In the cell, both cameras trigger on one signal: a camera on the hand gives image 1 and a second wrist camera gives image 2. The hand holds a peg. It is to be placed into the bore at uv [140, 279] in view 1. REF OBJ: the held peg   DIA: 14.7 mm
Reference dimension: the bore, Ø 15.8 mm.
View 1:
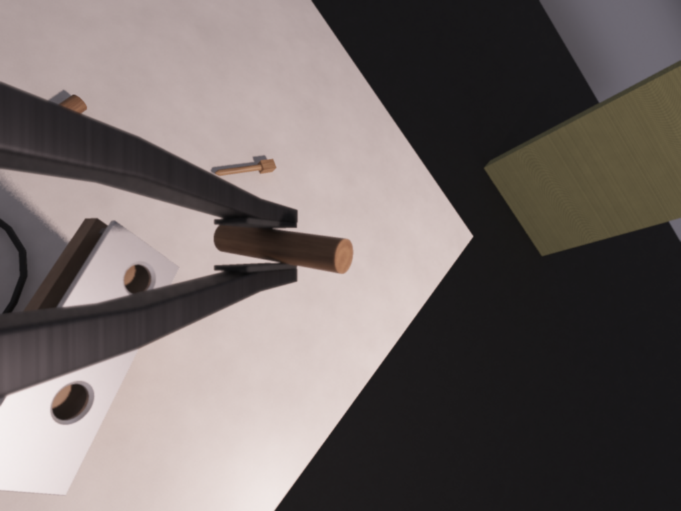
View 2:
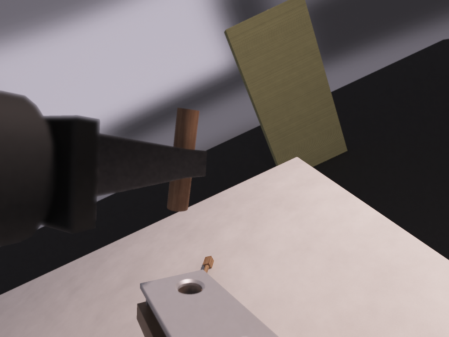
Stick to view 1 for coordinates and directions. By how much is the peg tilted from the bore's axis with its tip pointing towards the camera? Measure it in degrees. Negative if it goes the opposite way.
-2.8
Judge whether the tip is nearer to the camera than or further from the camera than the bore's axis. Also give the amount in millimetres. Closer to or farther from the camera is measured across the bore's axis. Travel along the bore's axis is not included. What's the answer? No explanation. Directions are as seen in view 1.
further, 12.7 mm
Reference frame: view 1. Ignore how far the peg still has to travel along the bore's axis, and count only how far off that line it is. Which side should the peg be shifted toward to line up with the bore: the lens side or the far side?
the lens side
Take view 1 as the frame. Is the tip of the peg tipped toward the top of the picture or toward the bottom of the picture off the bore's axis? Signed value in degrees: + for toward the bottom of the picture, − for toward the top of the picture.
-7.1
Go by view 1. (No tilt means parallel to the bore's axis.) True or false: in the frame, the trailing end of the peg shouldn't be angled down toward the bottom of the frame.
True
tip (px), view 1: (225, 237)
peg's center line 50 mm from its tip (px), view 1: (307, 250)
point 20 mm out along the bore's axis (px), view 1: (166, 281)
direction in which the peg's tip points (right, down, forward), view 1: [-0.85, -0.14, 0.50]
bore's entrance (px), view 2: (190, 286)
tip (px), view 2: (177, 207)
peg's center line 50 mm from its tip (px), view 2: (185, 137)
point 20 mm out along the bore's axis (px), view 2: (191, 255)
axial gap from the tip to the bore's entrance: 45.1 mm
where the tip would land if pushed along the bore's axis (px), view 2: (175, 269)
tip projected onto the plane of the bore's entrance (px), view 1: (162, 238)
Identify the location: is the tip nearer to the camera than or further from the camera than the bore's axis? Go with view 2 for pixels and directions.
further
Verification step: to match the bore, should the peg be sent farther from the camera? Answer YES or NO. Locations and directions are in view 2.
NO
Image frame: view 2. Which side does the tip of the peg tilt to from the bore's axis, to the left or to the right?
left
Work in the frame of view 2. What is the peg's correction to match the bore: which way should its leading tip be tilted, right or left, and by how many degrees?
Right, 4.1 degrees
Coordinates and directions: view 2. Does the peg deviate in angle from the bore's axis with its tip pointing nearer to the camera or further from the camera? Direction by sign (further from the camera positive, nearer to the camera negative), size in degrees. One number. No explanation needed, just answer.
+6.5
